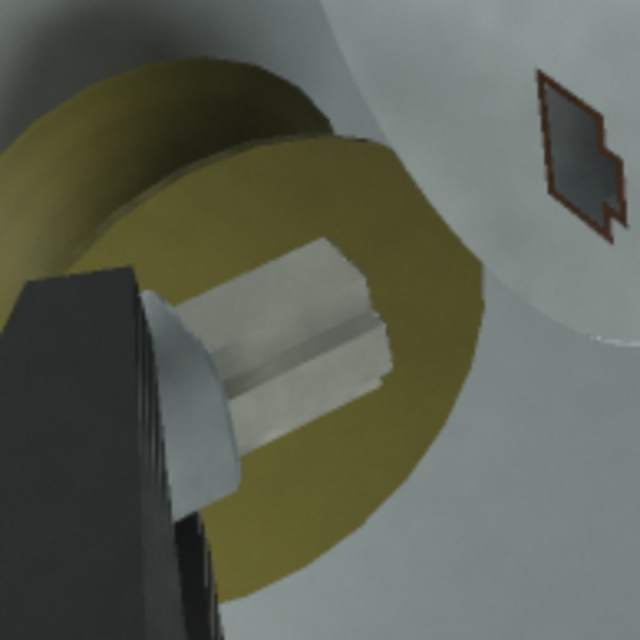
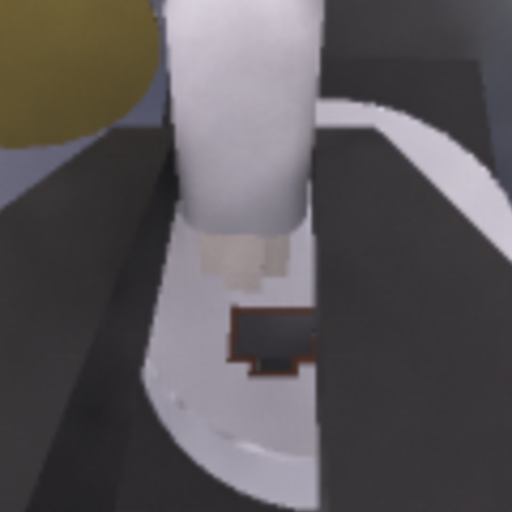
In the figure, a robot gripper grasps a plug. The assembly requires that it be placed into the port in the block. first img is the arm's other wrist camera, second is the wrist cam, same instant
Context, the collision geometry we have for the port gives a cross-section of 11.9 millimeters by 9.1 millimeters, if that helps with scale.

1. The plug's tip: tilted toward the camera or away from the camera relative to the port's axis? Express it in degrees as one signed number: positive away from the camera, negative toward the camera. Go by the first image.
2
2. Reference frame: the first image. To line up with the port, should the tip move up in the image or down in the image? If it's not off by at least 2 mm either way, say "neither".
Up
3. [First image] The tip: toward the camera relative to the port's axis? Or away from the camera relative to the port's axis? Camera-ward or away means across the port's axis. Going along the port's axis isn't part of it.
Away
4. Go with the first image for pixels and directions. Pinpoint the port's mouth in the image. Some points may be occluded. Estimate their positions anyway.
(574, 156)
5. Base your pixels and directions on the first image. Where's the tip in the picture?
(354, 310)
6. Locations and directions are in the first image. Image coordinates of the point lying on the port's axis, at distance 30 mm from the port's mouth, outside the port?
(275, 309)
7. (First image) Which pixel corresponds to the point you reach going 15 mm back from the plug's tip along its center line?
(196, 387)
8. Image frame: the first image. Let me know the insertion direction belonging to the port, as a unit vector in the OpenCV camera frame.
[0.87, -0.39, 0.30]
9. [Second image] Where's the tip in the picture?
(245, 255)
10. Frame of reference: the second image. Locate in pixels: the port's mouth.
(275, 334)
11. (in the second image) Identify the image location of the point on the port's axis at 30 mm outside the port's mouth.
(271, 224)
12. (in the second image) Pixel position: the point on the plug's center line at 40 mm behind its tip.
(245, 54)
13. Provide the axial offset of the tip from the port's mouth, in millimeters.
23 mm
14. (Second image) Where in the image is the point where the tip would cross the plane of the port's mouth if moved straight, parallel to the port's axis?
(251, 337)
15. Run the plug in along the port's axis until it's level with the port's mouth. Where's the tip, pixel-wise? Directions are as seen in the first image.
(581, 192)
